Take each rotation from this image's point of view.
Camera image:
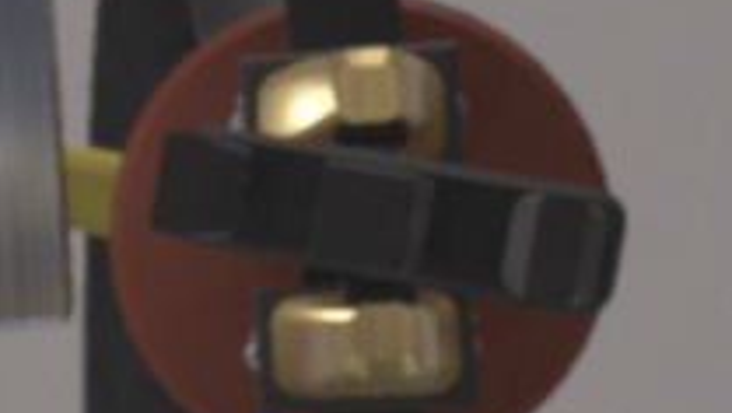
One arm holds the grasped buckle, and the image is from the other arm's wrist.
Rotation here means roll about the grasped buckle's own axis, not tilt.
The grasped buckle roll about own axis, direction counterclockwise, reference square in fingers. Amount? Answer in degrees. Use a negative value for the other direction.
-14
